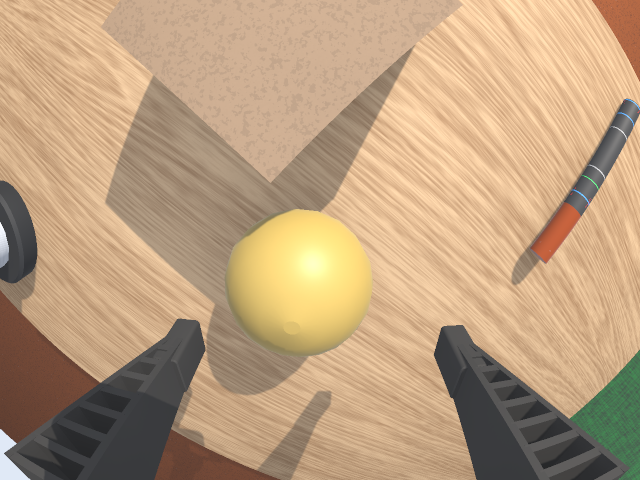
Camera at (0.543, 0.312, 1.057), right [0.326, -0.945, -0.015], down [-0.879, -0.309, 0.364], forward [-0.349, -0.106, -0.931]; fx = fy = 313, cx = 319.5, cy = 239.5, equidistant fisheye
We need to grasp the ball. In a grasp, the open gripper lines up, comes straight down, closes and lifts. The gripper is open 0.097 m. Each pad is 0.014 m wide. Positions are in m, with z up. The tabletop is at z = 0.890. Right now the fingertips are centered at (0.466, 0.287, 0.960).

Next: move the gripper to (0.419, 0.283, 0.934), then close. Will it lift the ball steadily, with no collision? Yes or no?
No

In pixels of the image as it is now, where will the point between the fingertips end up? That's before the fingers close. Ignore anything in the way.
(299, 373)
